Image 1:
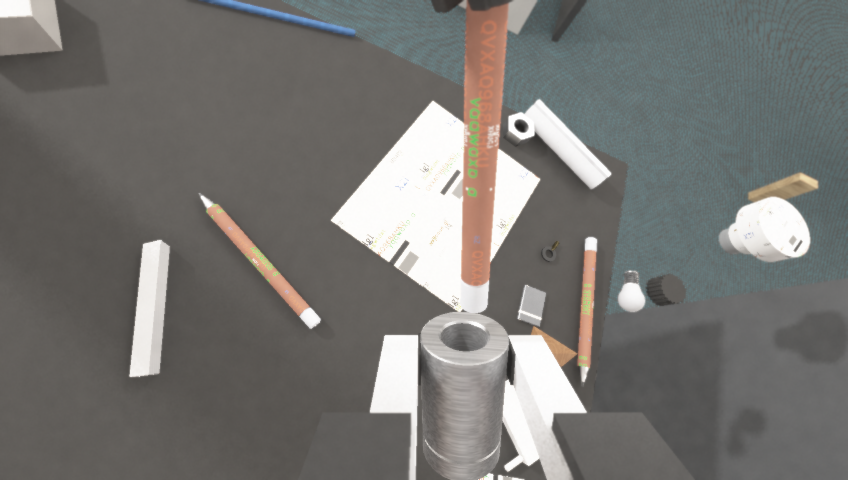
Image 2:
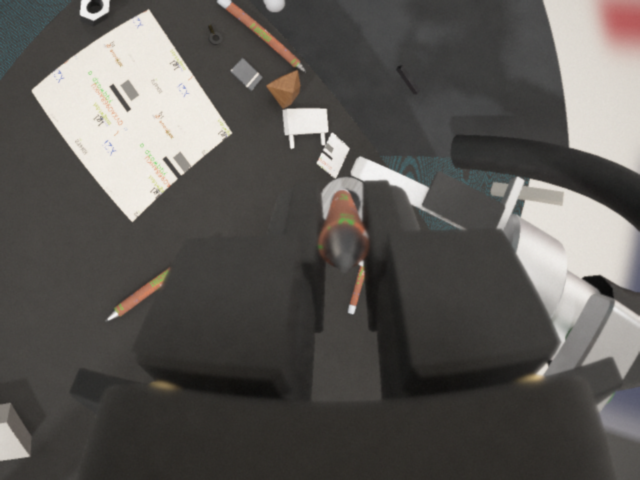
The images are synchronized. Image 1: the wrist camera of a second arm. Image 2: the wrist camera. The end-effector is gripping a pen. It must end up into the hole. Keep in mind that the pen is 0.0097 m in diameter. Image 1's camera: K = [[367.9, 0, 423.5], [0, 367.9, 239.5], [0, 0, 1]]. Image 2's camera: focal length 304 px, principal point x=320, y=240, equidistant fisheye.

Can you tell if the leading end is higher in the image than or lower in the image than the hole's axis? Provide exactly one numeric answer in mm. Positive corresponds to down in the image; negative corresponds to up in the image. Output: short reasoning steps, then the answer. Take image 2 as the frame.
Leading end at x=342, y=197, hole at x=345, y=203
Gap along the axis ≈ 11.1 mm
Pushed straight in, it lands at x=345, y=197
Its miss has a component of 6.2 px up in the image
Scale that way ≈ 1.66 px/mm
Offset = 6.2 / 1.66 = 3.7 mm
So: -3.7
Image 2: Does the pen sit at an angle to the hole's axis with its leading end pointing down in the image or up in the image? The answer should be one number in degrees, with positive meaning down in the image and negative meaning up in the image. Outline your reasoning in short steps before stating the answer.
Leading end at x=342, y=197
50 mm back along its center line: x=342, y=206
If it were straight, that would be at x=323, y=195
The difference has a component of 11.8 px down in the image
At about 2.48 px/mm, that's 11.8 / 2.48 = 4.8 mm
Its back end leans asin(4.8 / 50) = 6° that way, so its leading end points up in the image
So: -6
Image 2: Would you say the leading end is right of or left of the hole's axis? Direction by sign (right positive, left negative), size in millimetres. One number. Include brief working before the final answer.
Leading end at x=342, y=197, hole at x=345, y=203
Gap along the axis ≈ 11.1 mm
Pushed straight in, it lands at x=345, y=197
Its miss has a component of 0.5 px left
Scale that way ≈ 1.65 px/mm
Offset = 0.5 / 1.65 = 0.3 mm
So: -0.3
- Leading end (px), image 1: x=473, y=305
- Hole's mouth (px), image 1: x=464, y=334
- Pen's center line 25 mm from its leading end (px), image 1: x=476, y=247
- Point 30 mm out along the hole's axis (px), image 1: x=466, y=260
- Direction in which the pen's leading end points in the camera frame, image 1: [0.04, 0.85, 0.52]
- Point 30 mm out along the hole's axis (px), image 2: x=336, y=203
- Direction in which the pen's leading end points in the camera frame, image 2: [0.07, -0.22, 0.97]
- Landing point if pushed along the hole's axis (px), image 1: x=472, y=331
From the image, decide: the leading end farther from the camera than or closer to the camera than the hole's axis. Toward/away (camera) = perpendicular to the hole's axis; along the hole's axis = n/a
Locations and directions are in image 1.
Farther
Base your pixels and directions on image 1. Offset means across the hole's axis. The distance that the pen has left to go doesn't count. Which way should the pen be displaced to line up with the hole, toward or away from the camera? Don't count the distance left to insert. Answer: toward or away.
toward
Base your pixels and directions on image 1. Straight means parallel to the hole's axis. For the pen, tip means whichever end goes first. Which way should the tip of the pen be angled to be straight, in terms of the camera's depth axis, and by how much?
Toward the camera, 11°
